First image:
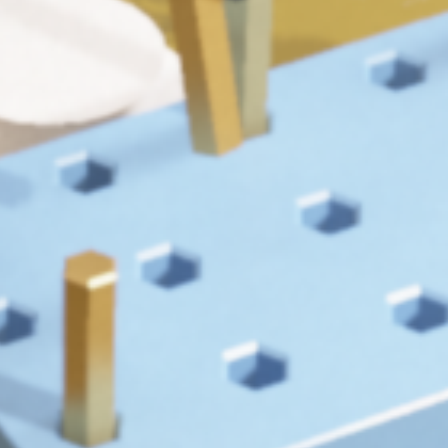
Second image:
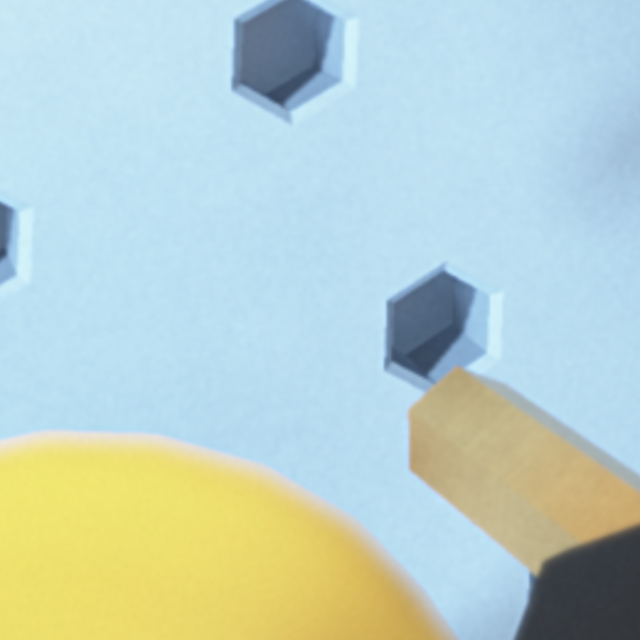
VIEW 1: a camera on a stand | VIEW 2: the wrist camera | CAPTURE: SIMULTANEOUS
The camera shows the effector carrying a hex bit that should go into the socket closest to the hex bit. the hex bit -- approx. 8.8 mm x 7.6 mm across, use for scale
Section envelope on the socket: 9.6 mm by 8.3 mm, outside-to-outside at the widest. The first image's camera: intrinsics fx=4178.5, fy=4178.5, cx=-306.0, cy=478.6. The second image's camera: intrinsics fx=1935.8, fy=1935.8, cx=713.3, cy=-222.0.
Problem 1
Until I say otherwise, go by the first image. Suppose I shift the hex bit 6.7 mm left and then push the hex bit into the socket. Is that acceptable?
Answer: Not yet. Tilt the hex bit's back end 9° right and 3° toward the camera, pivoting on its tip. Twist it 5° clockwise, as seen from its back end. Then make that move, and slide it straight in.
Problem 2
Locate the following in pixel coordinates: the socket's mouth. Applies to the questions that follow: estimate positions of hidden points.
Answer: (168, 266)
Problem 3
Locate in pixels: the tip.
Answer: (217, 144)
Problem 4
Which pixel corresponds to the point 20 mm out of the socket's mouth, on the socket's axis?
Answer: (171, 163)
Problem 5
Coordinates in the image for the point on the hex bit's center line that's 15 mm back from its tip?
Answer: (204, 60)
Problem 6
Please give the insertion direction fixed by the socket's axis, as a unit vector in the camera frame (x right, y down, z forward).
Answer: [0.05, 0.74, 0.67]
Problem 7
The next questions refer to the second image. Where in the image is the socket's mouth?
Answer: (444, 330)
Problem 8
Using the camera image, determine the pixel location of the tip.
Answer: (454, 423)
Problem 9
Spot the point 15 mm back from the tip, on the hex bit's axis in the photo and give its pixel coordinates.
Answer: (559, 502)
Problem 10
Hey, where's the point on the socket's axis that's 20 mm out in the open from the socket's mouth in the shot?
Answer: (526, 400)
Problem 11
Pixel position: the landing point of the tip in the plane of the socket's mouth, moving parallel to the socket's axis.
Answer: (364, 336)
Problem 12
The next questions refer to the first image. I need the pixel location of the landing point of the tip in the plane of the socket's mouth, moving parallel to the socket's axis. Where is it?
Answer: (212, 267)
